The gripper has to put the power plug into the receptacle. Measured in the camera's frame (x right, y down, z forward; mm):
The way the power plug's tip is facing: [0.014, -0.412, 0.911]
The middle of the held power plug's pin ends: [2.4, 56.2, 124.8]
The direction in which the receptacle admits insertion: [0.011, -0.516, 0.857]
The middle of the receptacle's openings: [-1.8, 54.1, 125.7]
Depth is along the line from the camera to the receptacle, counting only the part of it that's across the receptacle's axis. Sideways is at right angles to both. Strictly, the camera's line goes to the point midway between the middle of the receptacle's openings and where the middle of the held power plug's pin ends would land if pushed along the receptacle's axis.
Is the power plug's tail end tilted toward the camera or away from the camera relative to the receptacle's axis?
Toward
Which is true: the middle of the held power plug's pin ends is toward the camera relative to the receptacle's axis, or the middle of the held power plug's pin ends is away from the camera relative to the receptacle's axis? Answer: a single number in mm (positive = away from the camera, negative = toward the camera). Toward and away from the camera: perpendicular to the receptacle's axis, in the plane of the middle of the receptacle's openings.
1.2
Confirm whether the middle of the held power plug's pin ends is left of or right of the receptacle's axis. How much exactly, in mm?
Right, 4.2 mm
